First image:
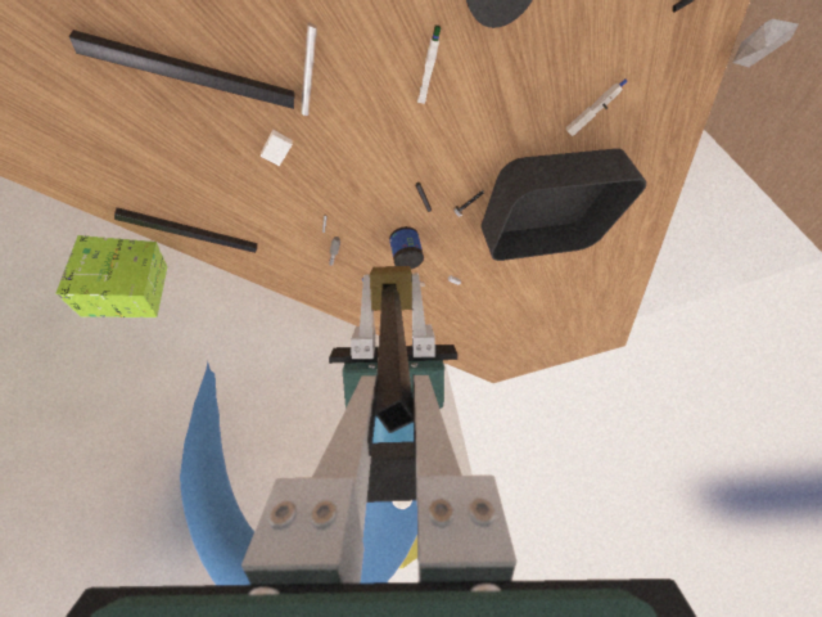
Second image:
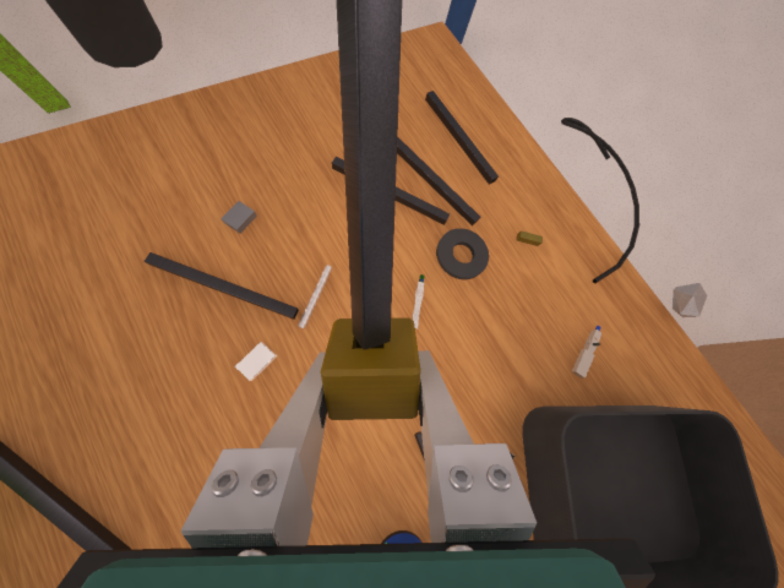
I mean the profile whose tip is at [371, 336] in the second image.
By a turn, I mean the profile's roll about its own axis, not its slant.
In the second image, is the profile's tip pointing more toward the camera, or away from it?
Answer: Away
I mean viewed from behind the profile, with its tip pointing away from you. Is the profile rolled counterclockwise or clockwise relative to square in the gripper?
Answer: Counterclockwise
